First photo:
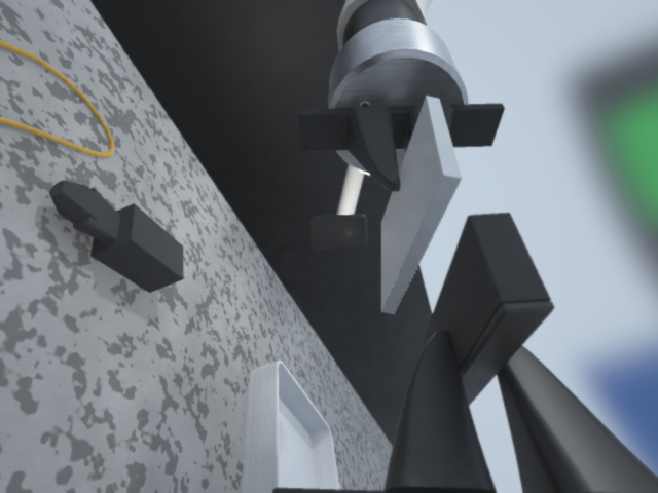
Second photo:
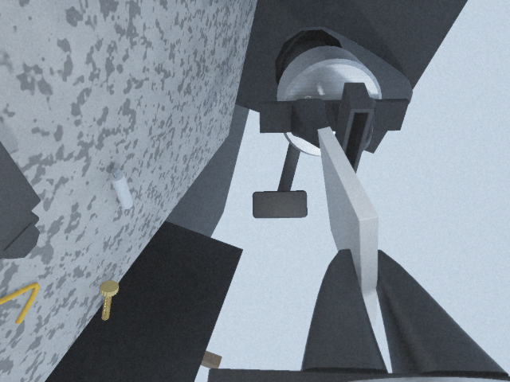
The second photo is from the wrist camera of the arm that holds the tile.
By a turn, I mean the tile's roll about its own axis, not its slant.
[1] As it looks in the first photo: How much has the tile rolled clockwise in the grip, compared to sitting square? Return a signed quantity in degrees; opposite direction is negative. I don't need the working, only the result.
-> 12.3
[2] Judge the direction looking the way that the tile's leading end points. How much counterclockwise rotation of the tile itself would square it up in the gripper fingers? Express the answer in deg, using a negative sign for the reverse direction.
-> -12.3
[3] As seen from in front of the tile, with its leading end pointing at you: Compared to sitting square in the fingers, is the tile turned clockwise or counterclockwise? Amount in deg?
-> 12.3° clockwise
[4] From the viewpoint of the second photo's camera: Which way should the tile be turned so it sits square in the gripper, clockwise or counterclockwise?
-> Clockwise
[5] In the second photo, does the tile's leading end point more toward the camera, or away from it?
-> Away
